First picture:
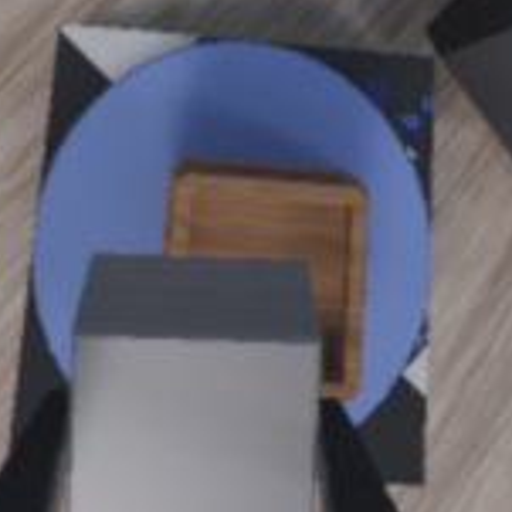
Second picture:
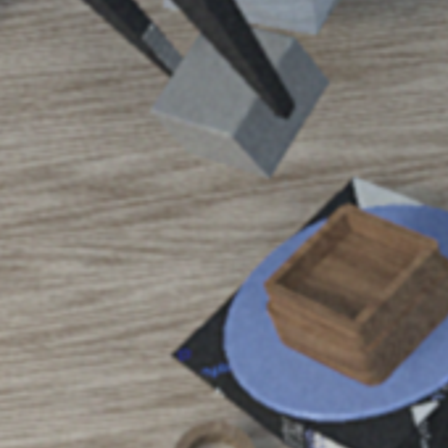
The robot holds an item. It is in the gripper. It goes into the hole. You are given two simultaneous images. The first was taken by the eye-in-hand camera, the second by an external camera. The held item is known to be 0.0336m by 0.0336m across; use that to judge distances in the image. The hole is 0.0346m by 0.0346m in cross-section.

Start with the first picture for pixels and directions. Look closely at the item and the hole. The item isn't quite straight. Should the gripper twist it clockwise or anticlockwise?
clockwise

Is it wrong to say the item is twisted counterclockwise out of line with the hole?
No

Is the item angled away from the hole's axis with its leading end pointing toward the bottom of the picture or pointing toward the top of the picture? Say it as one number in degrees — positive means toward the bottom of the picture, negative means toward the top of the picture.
-16

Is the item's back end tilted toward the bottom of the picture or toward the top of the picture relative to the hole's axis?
Down

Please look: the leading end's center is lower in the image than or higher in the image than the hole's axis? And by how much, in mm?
0.1 mm lower

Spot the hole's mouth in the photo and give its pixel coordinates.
[266, 286]

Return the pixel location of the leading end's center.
[196, 360]

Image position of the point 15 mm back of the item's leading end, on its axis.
[193, 421]

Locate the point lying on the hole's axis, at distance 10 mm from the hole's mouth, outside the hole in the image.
[270, 296]

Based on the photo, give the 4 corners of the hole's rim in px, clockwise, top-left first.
[191, 191], [352, 204], [344, 384], [176, 371]

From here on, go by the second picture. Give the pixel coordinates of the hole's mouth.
[349, 264]

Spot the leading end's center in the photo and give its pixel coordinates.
[259, 119]

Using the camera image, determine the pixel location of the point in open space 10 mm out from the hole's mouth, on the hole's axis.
[341, 241]

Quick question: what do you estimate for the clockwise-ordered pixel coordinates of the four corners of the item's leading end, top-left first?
[248, 63], [328, 84], [270, 177], [192, 152]

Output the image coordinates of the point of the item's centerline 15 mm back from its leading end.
[233, 89]

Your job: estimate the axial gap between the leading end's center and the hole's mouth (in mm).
54.5

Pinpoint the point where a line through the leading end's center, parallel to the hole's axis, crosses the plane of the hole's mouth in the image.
[311, 251]

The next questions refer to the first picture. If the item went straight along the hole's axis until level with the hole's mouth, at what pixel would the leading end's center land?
[193, 286]
